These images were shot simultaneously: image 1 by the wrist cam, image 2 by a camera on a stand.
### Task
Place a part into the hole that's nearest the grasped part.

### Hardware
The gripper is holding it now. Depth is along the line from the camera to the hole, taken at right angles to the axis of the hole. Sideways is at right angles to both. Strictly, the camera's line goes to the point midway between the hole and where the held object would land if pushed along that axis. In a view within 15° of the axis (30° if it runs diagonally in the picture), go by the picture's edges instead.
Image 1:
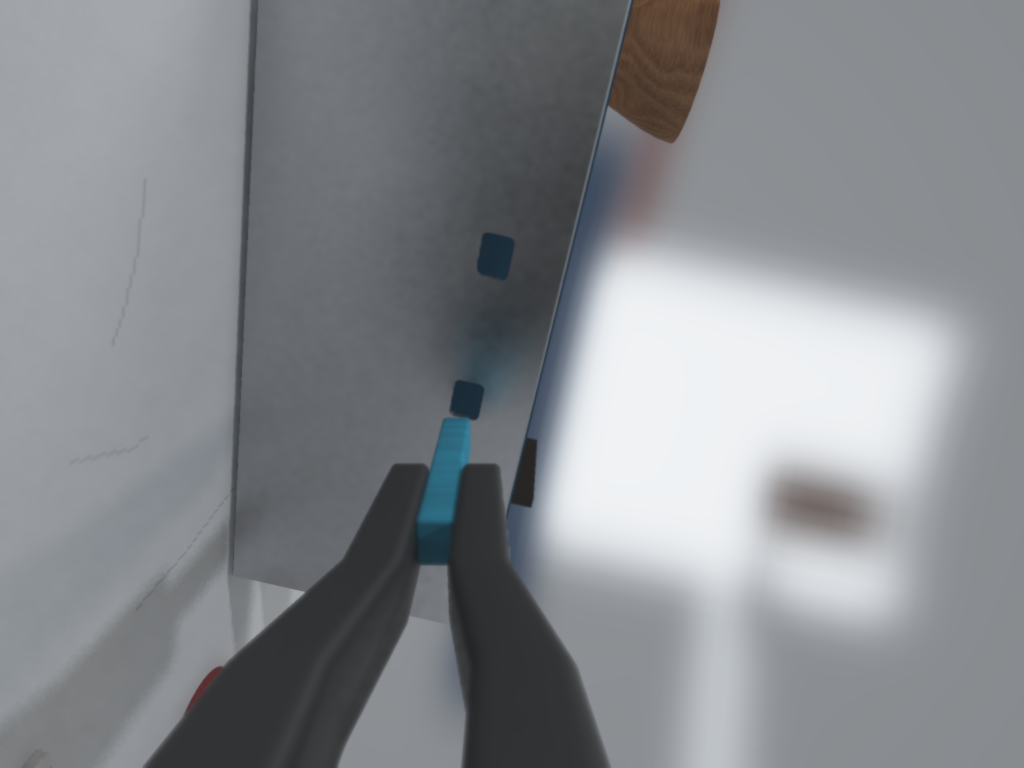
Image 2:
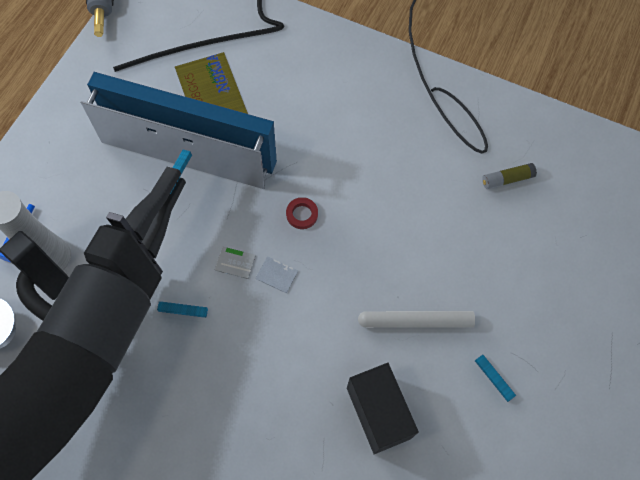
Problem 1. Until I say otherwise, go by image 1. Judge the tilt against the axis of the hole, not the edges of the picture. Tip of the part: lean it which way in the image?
Right
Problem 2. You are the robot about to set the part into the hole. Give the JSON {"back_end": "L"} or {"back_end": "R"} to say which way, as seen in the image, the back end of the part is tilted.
{"back_end": "R"}
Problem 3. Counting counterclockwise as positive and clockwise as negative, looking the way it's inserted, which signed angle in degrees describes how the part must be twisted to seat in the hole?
-11.9°
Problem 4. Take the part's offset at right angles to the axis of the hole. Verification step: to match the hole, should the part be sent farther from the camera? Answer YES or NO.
NO
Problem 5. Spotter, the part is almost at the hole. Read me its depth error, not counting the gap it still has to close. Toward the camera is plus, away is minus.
-4 mm
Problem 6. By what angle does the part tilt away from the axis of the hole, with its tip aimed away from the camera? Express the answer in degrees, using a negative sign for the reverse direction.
+4.6
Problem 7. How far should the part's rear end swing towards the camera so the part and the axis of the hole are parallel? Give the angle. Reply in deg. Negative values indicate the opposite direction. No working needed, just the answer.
-4.6
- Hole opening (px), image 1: [466, 400]
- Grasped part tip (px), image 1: [457, 434]
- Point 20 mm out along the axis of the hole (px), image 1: [452, 438]
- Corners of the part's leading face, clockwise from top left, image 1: [442, 416], [470, 416], [471, 451], [444, 451]
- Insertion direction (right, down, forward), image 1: [0.09, -0.38, 0.92]
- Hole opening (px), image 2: [188, 141]
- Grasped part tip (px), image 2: [187, 152]
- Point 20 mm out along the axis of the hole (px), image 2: [179, 159]
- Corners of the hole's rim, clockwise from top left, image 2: [182, 137], [192, 140], [193, 144], [183, 141]
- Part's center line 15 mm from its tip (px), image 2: [180, 165]
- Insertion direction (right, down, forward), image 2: [0.30, -0.88, 0.36]
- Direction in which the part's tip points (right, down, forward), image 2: [0.36, -0.83, 0.42]
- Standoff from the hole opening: 11 mm
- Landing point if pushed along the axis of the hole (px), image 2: [191, 142]
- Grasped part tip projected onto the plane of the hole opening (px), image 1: [464, 414]
